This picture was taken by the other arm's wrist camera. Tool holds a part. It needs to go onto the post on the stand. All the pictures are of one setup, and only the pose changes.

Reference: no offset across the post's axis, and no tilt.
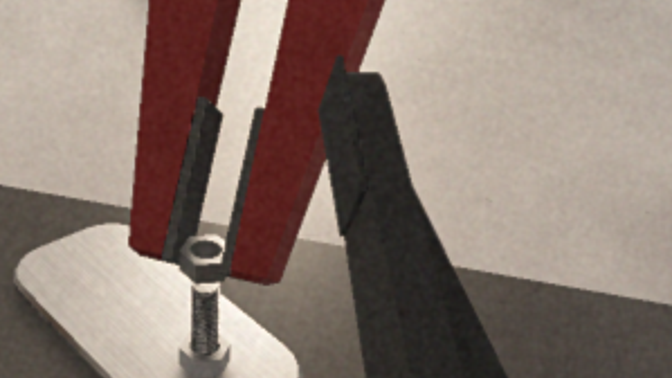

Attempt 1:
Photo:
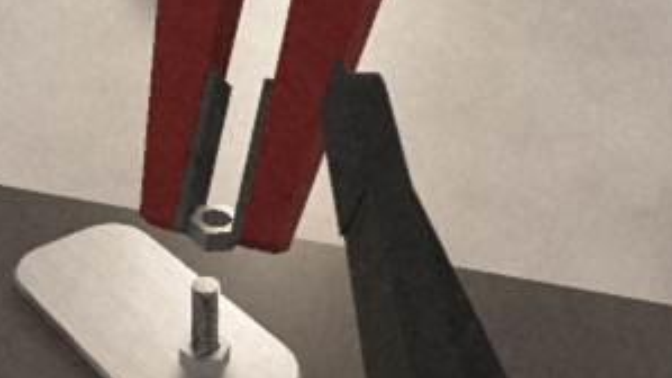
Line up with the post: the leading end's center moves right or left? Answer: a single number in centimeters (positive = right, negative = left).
-0.17
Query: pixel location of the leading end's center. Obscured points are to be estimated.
(215, 238)
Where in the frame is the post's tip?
(205, 284)
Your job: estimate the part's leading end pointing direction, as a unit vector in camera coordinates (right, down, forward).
[-0.02, 0.87, 0.50]

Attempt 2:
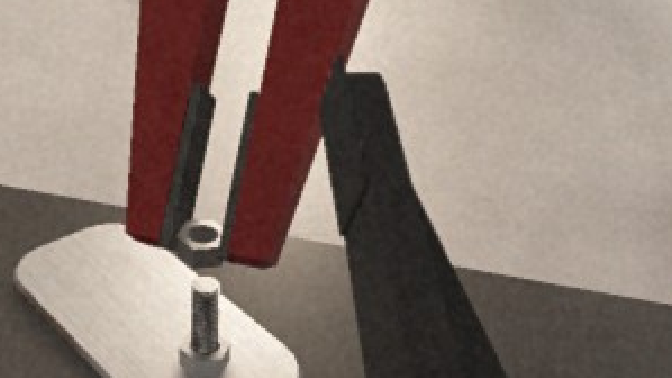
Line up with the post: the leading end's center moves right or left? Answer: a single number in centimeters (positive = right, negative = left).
+0.07
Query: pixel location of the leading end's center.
(202, 254)
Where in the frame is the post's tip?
(205, 284)
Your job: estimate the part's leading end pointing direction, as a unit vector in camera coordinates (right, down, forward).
[0.02, 0.87, 0.49]

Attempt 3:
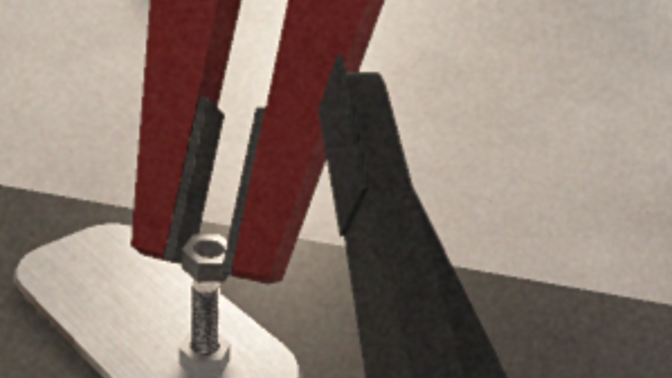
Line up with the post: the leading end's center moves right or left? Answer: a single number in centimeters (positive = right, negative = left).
-0.04
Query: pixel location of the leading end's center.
(207, 268)
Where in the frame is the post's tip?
(205, 284)
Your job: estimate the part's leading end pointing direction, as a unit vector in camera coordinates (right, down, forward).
[-0.01, 0.87, 0.49]

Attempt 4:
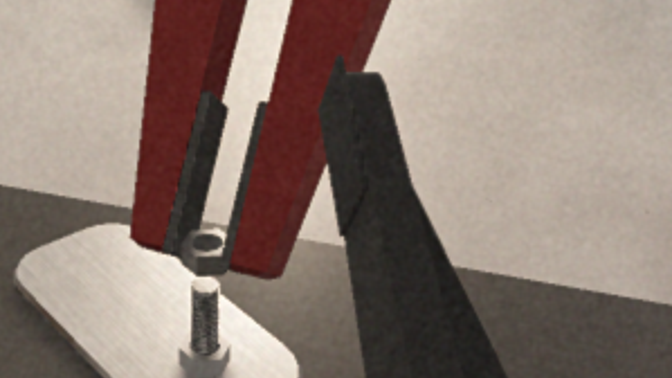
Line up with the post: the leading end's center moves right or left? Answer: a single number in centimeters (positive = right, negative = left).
-0.04
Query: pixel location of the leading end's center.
(208, 263)
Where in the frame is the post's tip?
(205, 284)
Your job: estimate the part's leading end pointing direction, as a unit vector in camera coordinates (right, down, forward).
[0.07, 0.89, 0.46]

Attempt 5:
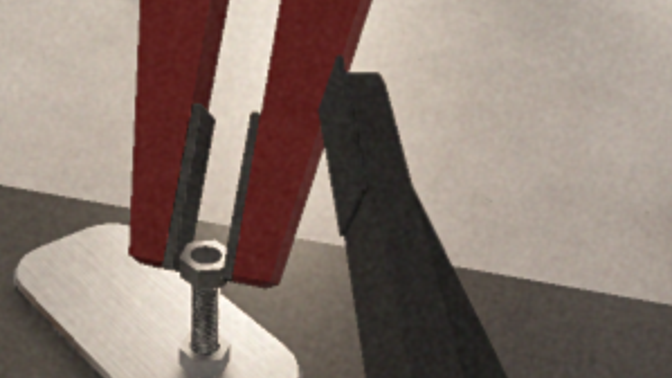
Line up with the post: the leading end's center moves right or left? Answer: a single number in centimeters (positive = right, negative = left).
0.00
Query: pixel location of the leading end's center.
(205, 275)
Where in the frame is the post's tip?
(205, 284)
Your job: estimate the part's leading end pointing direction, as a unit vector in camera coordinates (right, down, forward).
[0.02, 0.87, 0.48]
